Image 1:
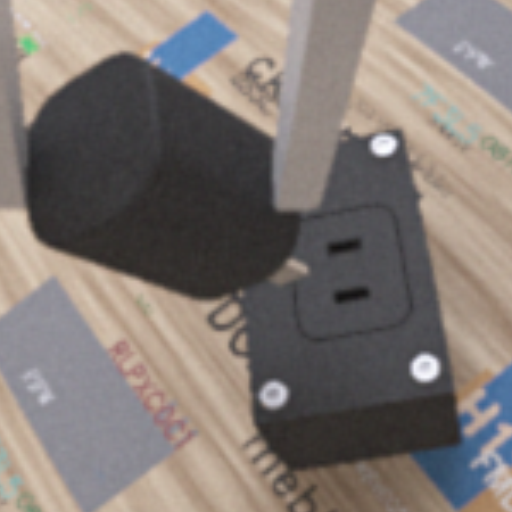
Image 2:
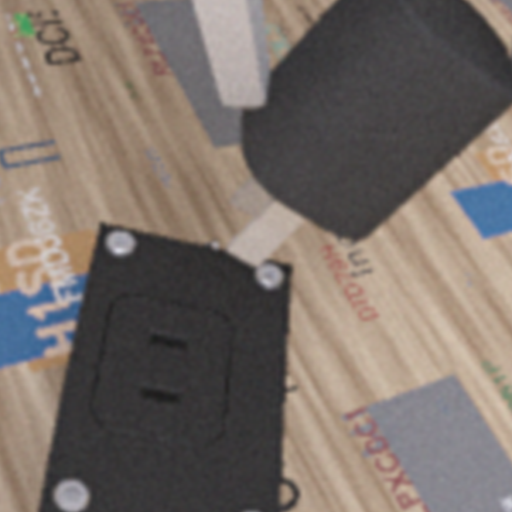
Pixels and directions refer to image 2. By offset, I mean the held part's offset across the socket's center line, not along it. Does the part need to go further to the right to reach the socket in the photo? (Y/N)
N

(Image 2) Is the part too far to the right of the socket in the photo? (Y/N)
Y

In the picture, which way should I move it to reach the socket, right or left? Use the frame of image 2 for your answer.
left

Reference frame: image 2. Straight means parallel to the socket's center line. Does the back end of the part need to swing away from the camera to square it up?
No

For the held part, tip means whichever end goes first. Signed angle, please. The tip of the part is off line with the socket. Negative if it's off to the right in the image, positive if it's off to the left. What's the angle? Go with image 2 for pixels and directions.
20°

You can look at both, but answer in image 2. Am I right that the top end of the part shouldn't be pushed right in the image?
Yes

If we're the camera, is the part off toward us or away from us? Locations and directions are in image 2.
away from us
